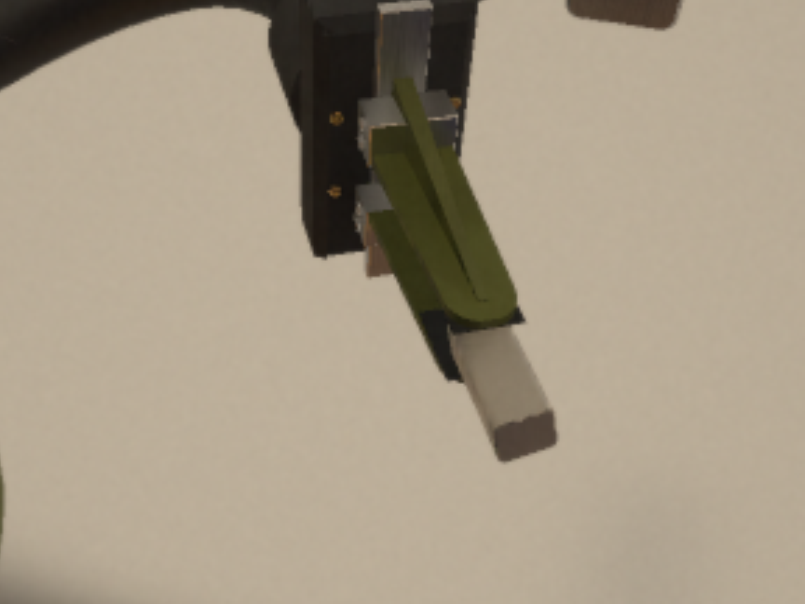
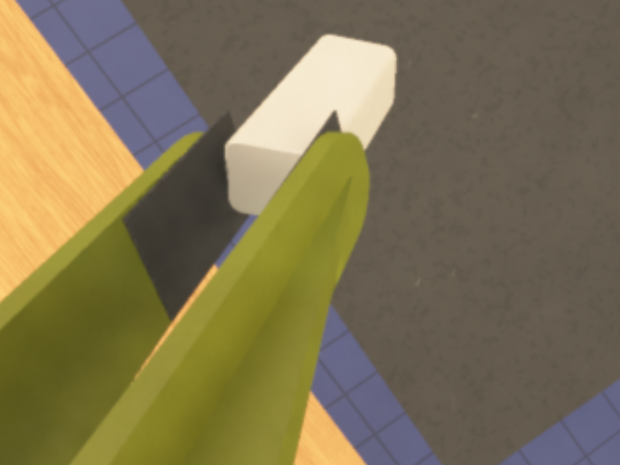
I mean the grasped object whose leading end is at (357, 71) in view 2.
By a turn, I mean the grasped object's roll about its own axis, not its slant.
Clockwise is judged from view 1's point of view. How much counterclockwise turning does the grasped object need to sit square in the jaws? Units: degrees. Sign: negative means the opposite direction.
-13

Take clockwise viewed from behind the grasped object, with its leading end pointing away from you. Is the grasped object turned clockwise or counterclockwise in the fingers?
clockwise
